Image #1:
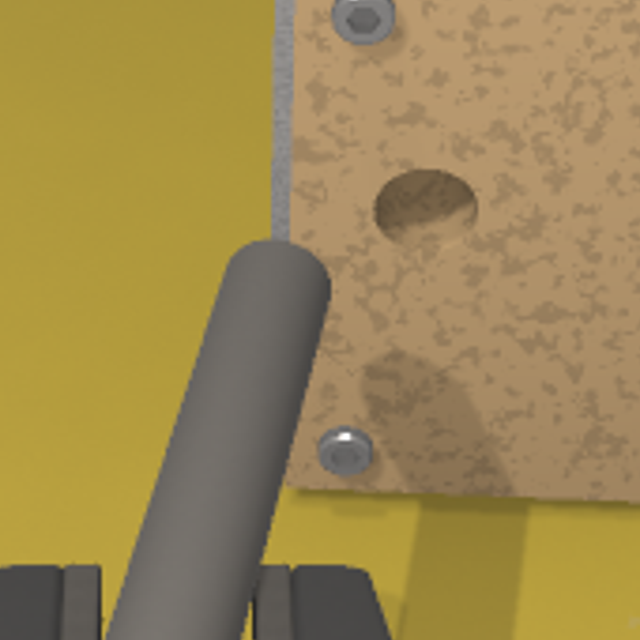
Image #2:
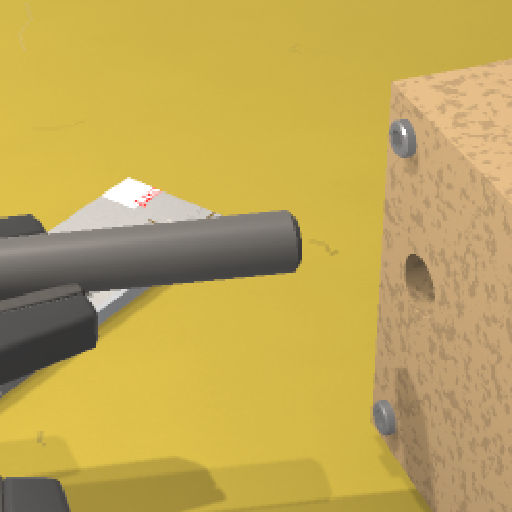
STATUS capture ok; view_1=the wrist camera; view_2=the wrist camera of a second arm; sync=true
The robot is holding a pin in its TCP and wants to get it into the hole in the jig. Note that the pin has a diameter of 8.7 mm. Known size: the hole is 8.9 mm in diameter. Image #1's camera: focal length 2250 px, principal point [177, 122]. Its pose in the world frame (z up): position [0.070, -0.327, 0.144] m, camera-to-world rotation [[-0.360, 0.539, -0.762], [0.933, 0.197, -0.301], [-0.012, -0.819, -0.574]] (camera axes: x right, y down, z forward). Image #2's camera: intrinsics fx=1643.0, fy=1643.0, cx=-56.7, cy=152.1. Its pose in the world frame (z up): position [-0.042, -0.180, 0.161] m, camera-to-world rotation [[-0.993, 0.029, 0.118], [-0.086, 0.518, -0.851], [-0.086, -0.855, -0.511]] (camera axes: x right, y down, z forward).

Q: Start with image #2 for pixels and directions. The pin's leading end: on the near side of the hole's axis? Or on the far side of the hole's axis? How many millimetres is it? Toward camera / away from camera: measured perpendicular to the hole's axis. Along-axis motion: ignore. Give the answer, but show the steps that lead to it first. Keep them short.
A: Image #2: tip at [295, 240], hole at [419, 286]
Image #1: tip at [280, 276], hole at [426, 211]
Let g be the gap along the axis, d the offset away from image #2's camera, and s the offset downward in image #2
s ≈ -9.3 mm
In image #2 it looks 14.6 mm out along the axis: 0.92 g + 0.39 d + 0.01 s = 14.6
In image #1 it looks -11.7 mm across the axis (right is positive): -0.84 d + 0.55 s = -11.7
Solving: g = 12.6 mm, d = 7.8 mm
Answer: Far side, 7.8 mm
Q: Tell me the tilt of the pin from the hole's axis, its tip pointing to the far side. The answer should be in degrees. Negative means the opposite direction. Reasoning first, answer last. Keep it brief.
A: If it were straight, the pin would be seen about 71° from end-on
It's seen about 77° from end-on
Its rear end leans 77 - 71 = 6° to the far side, so its tip points to the near side
Answer: -6
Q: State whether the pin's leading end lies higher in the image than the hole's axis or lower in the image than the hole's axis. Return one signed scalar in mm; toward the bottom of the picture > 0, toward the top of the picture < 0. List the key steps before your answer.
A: Tip at [295, 240], hole at [419, 286]
Gap along the axis ≈ 12.6 mm
Pushed straight in, it lands at [381, 223]
Its miss has a component of 68.9 px toward the top of the picture
Scale that way ≈ 7.39 px/mm
Offset = 68.9 / 7.39 = 9.3 mm
Answer: -9.3
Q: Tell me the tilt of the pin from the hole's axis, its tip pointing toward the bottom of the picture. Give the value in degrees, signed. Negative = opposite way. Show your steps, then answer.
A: Tip at [295, 240]
30 mm back along its center line: [79, 262]
If it were straight, that would be at [86, 282]
The difference has a component of 21.4 px toward the top of the picture
At about 7.35 px/mm, that's 21.4 / 7.35 = 2.9 mm
Its rear end leans asin(2.9 / 30) = 6° that way, so its tip points toward the bottom of the picture
Answer: 6
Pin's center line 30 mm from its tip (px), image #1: [202, 541]
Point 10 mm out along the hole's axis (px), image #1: [428, 285]
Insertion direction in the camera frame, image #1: [0.07, -0.57, 0.82]
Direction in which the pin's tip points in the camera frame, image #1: [0.22, -0.55, 0.80]
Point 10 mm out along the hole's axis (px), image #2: [349, 300]
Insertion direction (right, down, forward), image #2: [0.97, -0.18, 0.14]
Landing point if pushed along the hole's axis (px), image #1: [285, 182]
